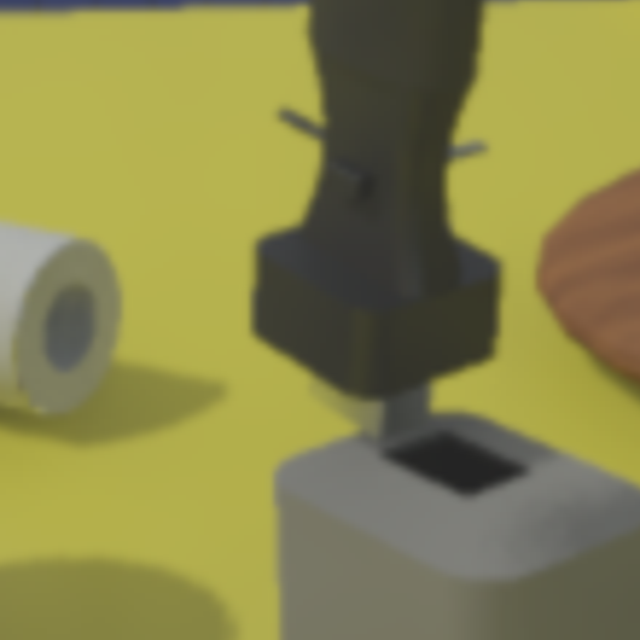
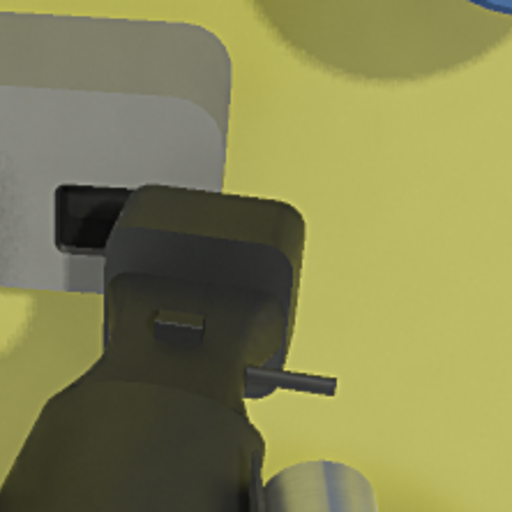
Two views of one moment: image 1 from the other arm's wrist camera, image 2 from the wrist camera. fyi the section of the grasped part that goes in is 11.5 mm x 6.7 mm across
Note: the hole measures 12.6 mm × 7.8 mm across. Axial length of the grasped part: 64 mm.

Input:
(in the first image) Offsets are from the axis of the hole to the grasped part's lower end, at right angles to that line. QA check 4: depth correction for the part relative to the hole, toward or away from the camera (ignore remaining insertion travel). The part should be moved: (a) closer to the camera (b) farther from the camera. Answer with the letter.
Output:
a
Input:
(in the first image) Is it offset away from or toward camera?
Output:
Away
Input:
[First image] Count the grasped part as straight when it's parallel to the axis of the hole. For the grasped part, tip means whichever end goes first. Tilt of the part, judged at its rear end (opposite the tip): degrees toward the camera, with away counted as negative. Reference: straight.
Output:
5.6°
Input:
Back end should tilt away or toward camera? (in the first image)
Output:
away
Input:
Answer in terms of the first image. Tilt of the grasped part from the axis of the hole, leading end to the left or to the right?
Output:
Left
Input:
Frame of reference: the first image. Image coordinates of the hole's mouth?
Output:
(454, 463)
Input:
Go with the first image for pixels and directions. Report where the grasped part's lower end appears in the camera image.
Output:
(369, 410)
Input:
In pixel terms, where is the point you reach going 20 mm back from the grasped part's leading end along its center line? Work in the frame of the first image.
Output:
(380, 229)
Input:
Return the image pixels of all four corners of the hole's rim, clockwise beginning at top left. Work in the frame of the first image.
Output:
(382, 454), (442, 432), (528, 471), (467, 495)
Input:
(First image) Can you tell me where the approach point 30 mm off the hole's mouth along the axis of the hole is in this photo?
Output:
(449, 169)
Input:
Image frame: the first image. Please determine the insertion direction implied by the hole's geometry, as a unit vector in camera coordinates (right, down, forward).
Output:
[0.02, 0.97, 0.25]
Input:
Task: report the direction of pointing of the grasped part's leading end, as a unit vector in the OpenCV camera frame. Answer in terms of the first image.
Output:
[-0.06, 0.94, 0.34]
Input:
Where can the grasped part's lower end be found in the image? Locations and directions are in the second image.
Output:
(223, 236)
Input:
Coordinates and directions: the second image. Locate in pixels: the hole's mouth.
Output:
(113, 222)
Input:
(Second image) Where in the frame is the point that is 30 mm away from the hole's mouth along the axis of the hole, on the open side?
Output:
(81, 368)
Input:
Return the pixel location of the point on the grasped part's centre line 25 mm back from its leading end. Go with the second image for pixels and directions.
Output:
(180, 354)
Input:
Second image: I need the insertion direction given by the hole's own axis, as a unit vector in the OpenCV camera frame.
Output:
[0.11, -0.66, 0.74]
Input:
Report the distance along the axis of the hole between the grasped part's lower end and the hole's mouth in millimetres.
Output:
1.5 mm
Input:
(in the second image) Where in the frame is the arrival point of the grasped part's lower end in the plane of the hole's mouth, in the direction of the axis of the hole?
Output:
(223, 230)
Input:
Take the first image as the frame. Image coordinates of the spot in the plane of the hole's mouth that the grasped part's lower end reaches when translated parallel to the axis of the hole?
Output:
(369, 423)
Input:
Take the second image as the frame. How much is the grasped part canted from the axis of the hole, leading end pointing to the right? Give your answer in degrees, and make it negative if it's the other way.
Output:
7.1
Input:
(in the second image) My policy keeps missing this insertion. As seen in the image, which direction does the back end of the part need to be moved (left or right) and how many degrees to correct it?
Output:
Right, 7.1 degrees
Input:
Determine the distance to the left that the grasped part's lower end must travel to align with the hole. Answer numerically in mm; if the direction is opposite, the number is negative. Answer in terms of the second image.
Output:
12.9
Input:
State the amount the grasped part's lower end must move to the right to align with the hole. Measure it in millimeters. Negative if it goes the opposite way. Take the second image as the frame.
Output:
-12.9
